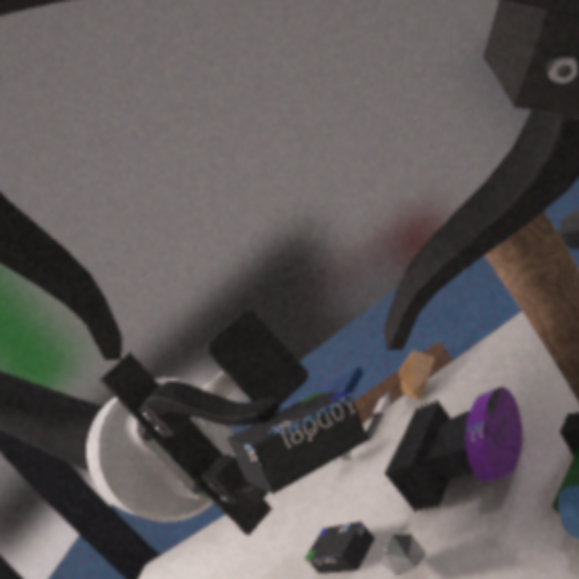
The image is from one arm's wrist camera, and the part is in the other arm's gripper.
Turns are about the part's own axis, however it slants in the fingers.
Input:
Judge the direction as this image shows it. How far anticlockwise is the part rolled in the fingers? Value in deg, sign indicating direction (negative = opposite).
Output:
-17
